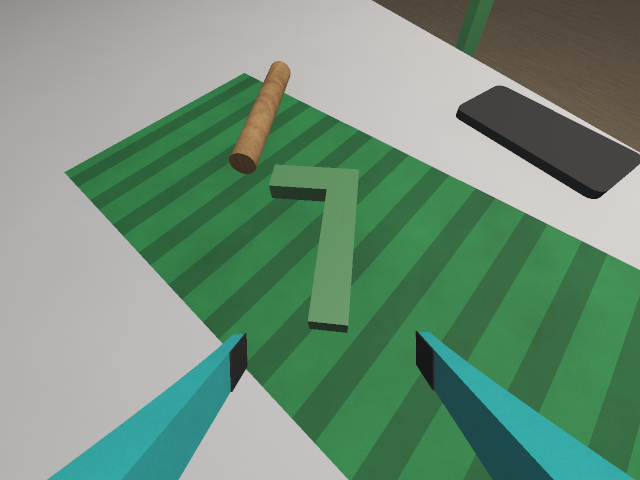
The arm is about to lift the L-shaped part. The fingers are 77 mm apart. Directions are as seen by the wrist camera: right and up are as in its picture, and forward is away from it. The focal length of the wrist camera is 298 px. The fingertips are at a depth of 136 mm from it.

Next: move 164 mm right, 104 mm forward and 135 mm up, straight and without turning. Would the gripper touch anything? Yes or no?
No
